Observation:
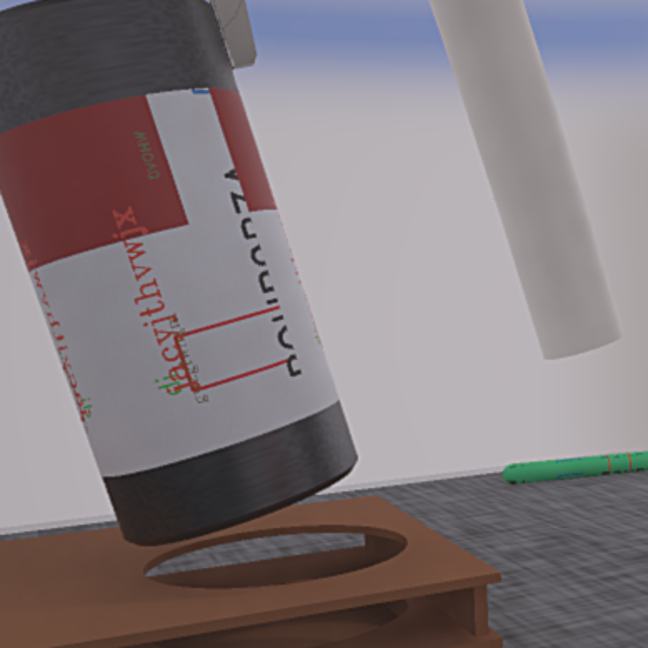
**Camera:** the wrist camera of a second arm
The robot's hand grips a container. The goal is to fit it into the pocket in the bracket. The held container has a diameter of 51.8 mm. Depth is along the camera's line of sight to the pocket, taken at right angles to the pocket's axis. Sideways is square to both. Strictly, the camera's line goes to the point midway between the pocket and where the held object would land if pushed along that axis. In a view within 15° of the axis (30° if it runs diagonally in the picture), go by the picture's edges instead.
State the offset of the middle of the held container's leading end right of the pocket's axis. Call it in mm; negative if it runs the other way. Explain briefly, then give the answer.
Leading end at (248, 503), pocket at (280, 553)
Gap along the axis ≈ 14.2 mm
Pushed straight in, it lands at (250, 564)
Its miss has a component of 30.4 px left
Scale that way ≈ 4.62 px/mm
Offset = 30.4 / 4.62 = 6.6 mm
Answer: -6.6
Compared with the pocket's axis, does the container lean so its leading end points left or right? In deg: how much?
right, 15°
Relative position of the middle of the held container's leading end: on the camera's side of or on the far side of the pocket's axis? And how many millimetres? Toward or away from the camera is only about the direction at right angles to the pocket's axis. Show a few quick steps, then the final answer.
Leading end at (248, 503), pocket at (280, 553)
Gap along the axis ≈ 14.2 mm
Pushed straight in, it lands at (250, 564)
Its miss has a component of 8.2 px towards the camera
Scale that way ≈ 0.99 px/mm
Offset = 8.2 / 0.99 = 8.3 mm
Answer: camera's side, 8.3 mm
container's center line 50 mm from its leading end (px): (176, 293)
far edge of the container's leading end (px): (249, 487)
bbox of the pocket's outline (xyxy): [143, 524, 407, 588]
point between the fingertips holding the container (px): (108, 93)
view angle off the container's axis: 81°
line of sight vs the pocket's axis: 77°
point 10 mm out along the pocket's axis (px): (278, 511)
